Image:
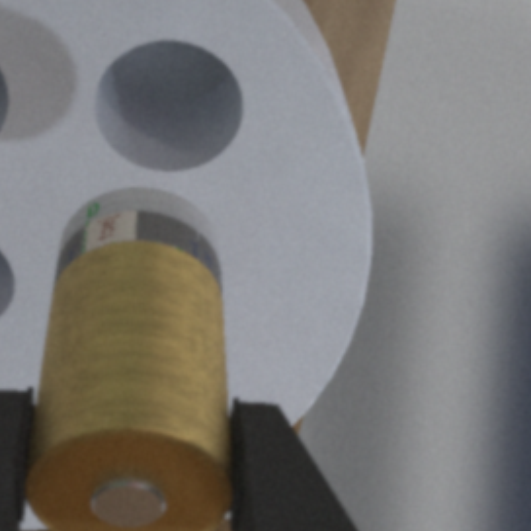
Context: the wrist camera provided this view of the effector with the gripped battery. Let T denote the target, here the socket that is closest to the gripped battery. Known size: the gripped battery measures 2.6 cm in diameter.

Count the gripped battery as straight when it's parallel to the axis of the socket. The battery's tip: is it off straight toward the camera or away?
Toward, by 1.8°.

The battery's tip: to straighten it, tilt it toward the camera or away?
Away, by 1.8°.

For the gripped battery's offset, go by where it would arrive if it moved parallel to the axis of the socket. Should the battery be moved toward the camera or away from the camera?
toward the camera

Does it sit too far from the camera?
Yes.

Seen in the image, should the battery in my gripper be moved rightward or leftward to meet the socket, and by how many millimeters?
Rightward, 3.0 mm
